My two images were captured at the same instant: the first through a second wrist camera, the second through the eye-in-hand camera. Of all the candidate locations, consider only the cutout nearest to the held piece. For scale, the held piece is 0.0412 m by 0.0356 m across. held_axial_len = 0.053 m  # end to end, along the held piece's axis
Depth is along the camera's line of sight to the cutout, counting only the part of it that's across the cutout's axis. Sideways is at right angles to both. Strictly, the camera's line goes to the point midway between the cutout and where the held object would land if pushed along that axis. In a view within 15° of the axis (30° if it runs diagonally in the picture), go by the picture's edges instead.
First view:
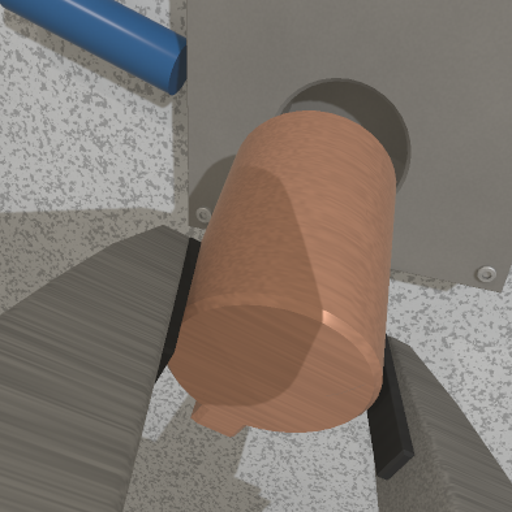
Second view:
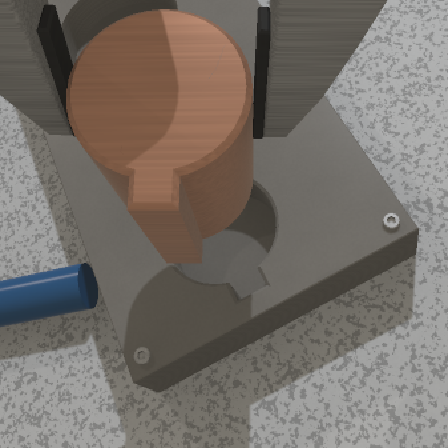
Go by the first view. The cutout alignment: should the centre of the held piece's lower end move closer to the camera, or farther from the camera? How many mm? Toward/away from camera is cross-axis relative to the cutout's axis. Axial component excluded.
3 mm farther

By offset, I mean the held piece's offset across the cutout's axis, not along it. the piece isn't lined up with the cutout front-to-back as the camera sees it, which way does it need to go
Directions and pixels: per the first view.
back, away from the camera

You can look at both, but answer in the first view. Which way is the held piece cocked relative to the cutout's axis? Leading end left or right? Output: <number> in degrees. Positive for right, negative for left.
-10.8

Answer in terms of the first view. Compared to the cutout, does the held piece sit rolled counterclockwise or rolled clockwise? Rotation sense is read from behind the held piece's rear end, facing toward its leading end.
Clockwise

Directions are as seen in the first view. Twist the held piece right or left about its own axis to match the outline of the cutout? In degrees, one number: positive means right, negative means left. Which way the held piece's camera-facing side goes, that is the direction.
-26.8

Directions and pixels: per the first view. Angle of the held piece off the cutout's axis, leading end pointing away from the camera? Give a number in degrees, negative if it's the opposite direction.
-9.0

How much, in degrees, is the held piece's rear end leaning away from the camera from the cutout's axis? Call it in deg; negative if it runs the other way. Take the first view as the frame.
9.0
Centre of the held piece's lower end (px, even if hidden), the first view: (313,183)
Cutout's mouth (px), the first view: (336,154)
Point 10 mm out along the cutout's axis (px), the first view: (328,167)
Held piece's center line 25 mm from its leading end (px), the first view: (295,260)
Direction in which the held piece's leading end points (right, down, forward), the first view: [0.18, -0.73, 0.66]
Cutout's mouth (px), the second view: (218,227)
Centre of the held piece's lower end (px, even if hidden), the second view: (187,178)
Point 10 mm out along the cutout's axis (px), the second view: (210,214)
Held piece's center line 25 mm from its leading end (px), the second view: (176,143)
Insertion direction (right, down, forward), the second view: [0.25, 0.43, 0.87]
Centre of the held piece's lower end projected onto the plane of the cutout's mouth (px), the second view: (214,218)
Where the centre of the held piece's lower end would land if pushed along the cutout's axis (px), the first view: (339,141)

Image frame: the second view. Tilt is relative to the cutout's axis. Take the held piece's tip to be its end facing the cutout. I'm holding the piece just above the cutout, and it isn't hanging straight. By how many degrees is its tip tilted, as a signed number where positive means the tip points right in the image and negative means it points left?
-11.2°

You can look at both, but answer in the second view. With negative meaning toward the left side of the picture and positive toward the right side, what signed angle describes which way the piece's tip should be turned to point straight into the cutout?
+11.2°
